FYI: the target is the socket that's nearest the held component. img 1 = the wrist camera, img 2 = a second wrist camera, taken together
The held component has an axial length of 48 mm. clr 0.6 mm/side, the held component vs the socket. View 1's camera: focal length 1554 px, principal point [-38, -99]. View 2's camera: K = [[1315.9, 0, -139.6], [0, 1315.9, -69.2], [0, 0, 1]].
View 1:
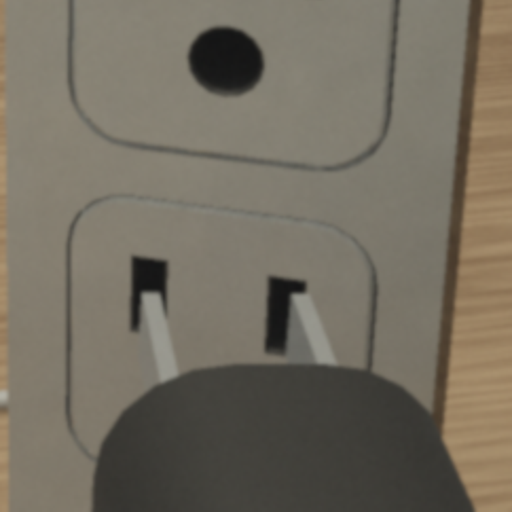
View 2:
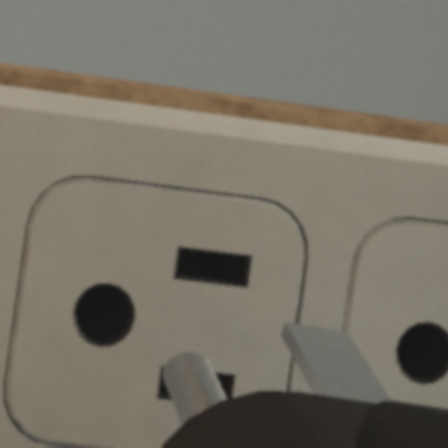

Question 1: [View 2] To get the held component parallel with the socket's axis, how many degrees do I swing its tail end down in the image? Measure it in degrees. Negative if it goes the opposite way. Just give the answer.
-18

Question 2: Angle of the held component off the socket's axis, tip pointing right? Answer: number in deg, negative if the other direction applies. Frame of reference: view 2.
4

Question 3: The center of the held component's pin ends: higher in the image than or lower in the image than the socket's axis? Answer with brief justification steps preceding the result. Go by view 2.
Tip at [243, 378], socket at [157, 321]
Gap along the axis ≈ 10.6 mm
Pushed straight in, it lands at [204, 344]
Its miss has a component of 24.5 px down in the image
Scale that way ≈ 9.48 px/mm
Offset = 24.5 / 9.48 = 2.6 mm
Answer: Lower

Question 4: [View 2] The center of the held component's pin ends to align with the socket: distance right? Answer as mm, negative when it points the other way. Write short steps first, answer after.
Tip at [243, 378], socket at [157, 321]
Gap along the axis ≈ 10.6 mm
Pushed straight in, it lands at [204, 344]
Its miss has a component of 46.3 px right
Scale that way ≈ 9.19 px/mm
Offset = 46.3 / 9.19 = 5.0 mm
Answer: -5.0
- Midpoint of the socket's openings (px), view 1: [214, 354]
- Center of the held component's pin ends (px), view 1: [218, 373]
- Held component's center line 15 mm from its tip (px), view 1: [250, 492]
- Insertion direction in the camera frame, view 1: [0.30, -0.30, 0.91]
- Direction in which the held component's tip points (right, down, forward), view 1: [-0.01, -0.33, 0.94]
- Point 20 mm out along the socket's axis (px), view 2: [230, 386]
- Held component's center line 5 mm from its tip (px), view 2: [259, 411]
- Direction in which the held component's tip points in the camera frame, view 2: [-0.03, -0.30, 0.95]
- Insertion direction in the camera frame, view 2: [-0.10, 0.00, 0.99]
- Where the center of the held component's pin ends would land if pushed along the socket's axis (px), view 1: [236, 307]

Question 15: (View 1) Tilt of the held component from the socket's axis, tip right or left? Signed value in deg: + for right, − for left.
-18

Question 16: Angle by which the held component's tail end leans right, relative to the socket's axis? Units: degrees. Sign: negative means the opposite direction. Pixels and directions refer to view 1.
18
